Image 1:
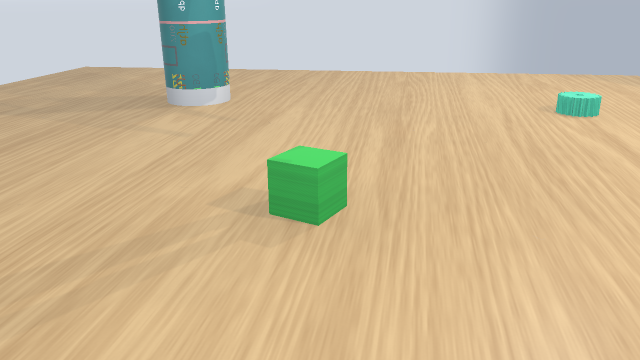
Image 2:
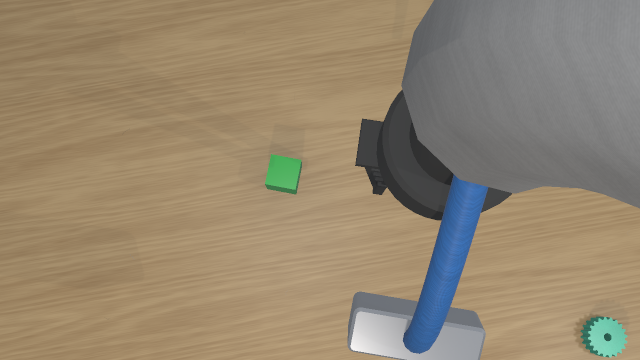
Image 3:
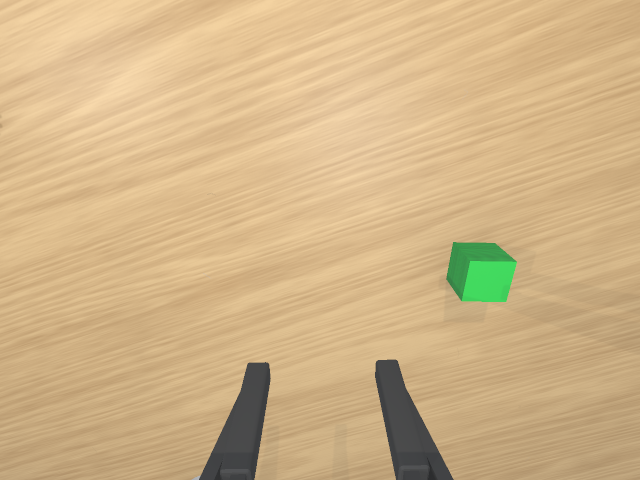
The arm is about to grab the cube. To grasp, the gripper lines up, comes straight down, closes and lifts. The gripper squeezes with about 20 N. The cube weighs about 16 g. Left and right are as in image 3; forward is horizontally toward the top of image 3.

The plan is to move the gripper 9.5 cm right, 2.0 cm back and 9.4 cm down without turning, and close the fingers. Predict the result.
It's held firmly, and lifts cleanly.

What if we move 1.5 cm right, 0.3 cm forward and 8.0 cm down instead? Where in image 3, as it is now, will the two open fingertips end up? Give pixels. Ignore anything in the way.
(315, 255) and (379, 254)

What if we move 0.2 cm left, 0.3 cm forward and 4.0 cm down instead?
(276, 295) and (355, 293)

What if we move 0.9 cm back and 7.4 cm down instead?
(288, 281) and (352, 279)

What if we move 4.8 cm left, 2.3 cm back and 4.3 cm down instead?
(180, 341) and (253, 340)
